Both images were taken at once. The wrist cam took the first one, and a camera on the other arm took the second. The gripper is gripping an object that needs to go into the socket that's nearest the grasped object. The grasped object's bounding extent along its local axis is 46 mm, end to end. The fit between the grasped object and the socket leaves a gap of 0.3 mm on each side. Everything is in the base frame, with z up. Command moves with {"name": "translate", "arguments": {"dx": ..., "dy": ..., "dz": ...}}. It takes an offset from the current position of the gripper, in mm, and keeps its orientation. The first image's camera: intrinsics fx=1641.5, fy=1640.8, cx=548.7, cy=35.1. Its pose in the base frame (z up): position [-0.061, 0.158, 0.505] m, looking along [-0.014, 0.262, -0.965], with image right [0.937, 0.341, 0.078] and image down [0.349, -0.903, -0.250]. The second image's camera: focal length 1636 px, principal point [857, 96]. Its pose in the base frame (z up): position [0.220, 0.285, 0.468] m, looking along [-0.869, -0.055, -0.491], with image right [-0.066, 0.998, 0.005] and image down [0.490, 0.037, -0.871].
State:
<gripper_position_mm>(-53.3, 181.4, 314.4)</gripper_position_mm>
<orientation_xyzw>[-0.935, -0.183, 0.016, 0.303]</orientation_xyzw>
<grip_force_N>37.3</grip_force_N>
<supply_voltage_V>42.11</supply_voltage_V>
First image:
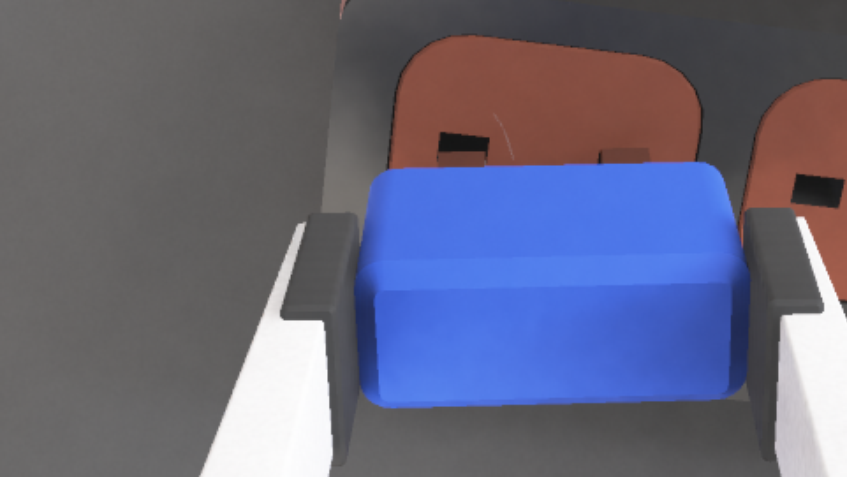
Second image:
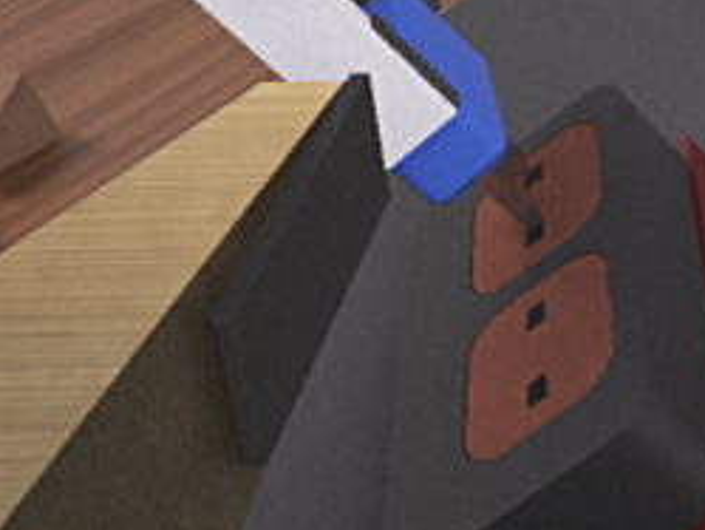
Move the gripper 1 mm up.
{"name": "translate", "arguments": {"dx": 0.0, "dy": 0.0, "dz": 1.0}}

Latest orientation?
[-0.935, -0.183, 0.016, 0.303]
